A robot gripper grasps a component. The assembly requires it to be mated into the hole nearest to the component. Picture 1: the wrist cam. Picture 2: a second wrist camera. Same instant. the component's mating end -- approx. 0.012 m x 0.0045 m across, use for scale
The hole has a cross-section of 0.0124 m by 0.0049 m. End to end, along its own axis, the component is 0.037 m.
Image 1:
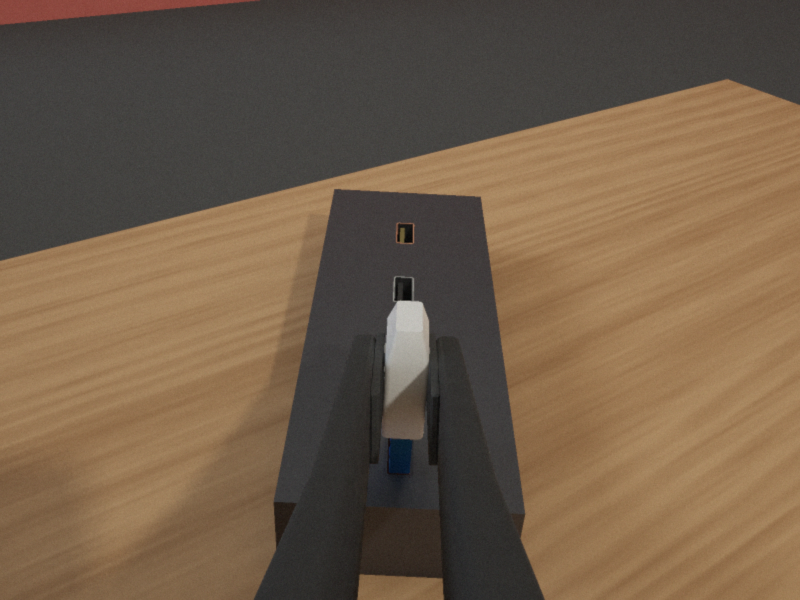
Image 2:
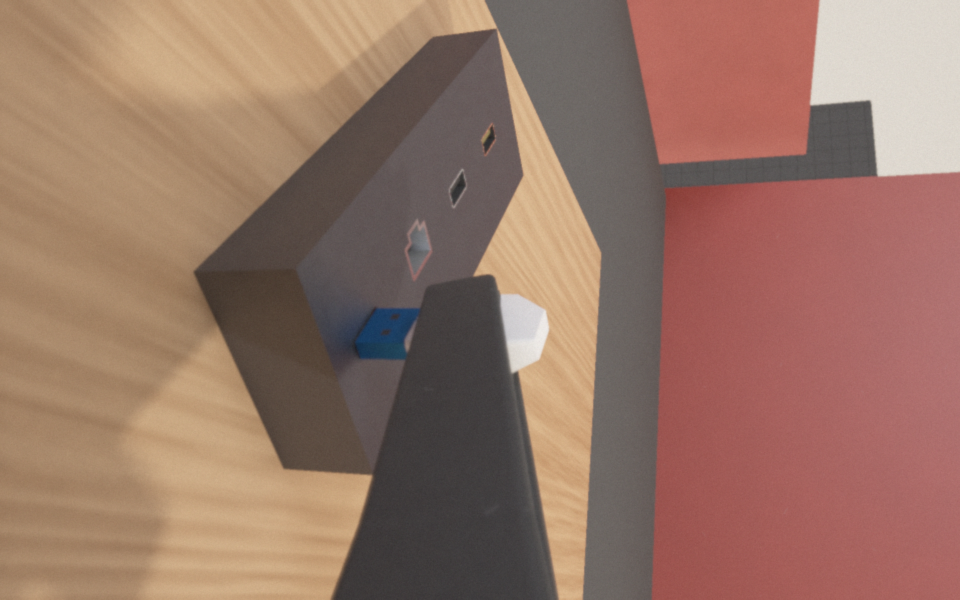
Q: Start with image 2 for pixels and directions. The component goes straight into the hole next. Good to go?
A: Yes. It's lined up and straight, so slide it straight in.

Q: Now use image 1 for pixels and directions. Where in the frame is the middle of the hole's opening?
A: x=398, y=453

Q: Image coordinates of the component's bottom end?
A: x=399, y=453

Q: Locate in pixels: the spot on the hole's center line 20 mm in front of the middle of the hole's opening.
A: x=403, y=383

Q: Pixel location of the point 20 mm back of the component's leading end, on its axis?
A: x=404, y=383

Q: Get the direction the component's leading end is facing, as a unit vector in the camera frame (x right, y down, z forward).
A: [-0.05, 0.83, 0.56]

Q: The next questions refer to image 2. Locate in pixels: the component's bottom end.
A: x=368, y=333

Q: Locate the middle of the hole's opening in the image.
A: x=367, y=332

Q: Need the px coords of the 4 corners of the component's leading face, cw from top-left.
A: x=376, y=307, x=381, y=324, x=360, y=359, x=353, y=342

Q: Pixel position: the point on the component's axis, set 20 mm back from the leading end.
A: x=458, y=333

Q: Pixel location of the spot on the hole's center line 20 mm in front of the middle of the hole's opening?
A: x=458, y=332

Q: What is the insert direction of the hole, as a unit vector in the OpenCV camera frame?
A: [-0.94, 0.01, 0.33]

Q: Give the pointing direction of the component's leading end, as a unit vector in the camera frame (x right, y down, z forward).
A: [-0.94, 0.01, 0.33]

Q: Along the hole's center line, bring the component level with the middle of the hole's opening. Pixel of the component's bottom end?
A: x=367, y=333

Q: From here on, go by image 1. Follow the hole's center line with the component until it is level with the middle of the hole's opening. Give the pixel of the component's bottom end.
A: x=399, y=454
